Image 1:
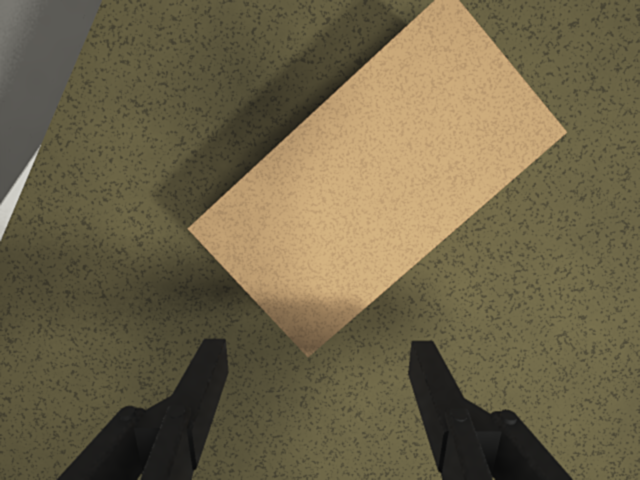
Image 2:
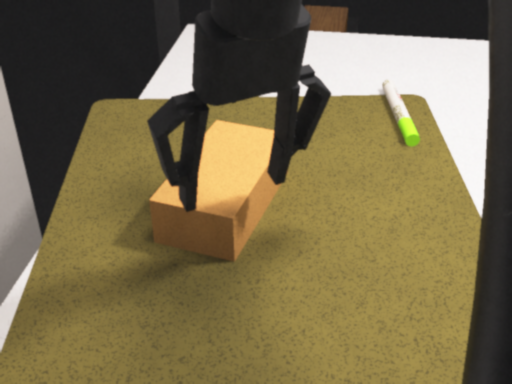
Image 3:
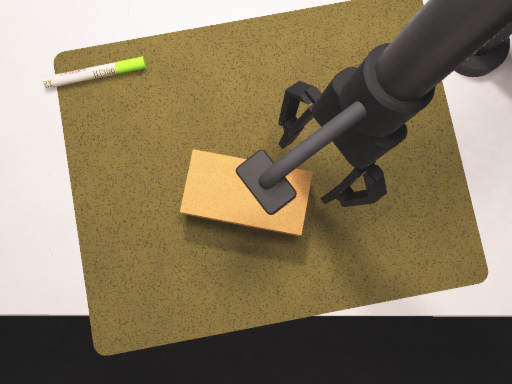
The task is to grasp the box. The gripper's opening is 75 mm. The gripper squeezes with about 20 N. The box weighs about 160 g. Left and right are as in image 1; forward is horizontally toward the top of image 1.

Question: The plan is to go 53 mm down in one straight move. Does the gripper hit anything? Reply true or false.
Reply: false
